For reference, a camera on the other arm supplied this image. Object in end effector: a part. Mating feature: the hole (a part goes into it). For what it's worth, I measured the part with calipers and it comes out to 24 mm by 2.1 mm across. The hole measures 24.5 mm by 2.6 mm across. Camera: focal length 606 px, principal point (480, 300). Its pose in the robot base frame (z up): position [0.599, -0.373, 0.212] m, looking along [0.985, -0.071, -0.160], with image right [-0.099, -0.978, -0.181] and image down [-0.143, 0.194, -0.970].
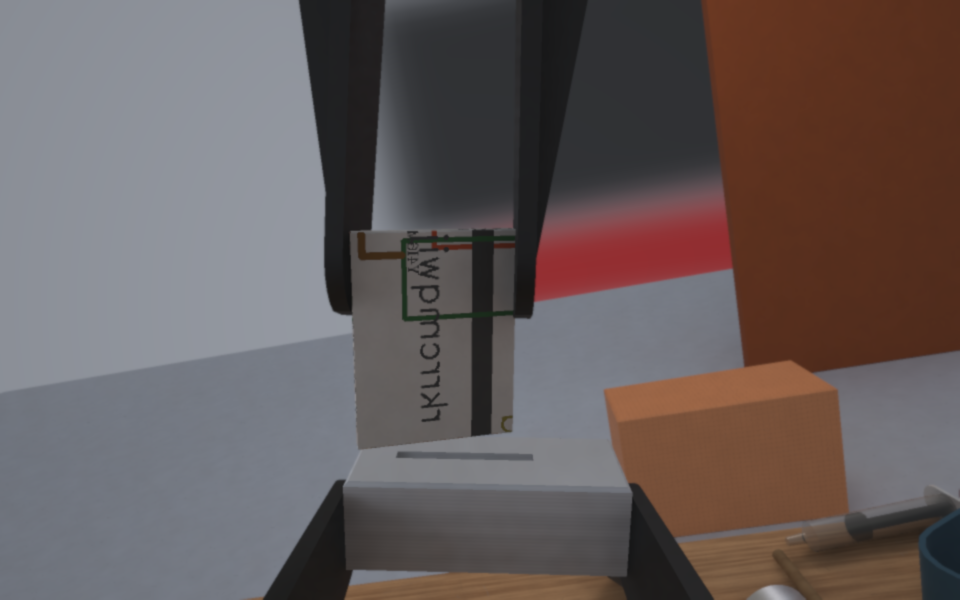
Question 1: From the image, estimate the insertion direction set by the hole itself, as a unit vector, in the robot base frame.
[0.06, 0.19, -0.98]

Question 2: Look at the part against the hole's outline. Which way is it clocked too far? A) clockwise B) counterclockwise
B

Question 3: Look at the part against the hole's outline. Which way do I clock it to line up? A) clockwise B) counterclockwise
A

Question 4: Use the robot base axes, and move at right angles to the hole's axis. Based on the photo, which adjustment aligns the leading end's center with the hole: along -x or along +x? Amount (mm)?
13 mm +x

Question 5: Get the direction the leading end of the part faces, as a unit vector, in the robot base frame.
[0.06, 0.18, -0.98]

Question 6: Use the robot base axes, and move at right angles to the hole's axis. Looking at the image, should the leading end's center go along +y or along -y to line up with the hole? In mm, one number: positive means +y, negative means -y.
-5

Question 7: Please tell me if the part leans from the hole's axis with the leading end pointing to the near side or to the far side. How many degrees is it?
0.0 degrees

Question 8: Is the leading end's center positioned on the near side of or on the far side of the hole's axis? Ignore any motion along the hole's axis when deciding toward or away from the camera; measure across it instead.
Near side

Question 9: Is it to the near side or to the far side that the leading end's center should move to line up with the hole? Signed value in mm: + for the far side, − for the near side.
+14

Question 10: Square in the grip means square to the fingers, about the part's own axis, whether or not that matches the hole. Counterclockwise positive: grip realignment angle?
-17.3°

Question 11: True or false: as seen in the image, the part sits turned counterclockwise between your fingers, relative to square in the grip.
True
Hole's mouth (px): (464, 455)
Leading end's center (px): (436, 438)
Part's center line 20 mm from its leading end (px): (435, 311)
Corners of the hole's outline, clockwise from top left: (397, 451), (532, 454), (533, 460), (395, 457)
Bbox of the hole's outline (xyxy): [395, 451, 533, 460]
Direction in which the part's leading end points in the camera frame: [-0.01, 0.98, 0.21]

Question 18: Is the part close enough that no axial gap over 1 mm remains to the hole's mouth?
No
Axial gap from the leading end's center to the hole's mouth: 10 mm
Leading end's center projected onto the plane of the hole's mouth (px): (436, 496)
